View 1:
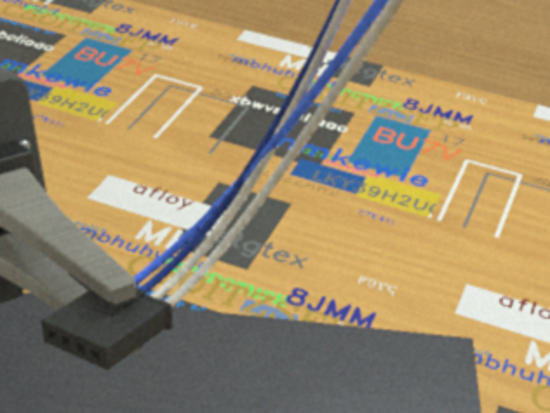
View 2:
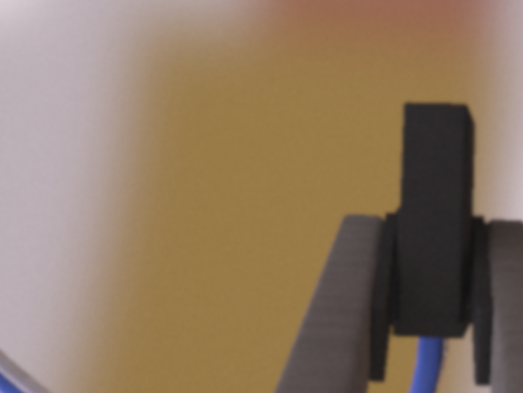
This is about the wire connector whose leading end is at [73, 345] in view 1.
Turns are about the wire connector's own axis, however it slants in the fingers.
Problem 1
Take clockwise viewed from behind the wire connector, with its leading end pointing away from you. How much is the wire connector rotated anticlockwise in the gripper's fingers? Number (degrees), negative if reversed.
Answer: 4

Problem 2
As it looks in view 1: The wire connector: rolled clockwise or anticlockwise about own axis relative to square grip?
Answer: Clockwise

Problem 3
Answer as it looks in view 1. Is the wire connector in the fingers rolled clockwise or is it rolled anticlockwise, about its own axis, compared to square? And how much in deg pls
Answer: Clockwise, 4 deg

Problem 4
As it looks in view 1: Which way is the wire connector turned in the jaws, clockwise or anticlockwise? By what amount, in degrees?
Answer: Clockwise, 4 deg
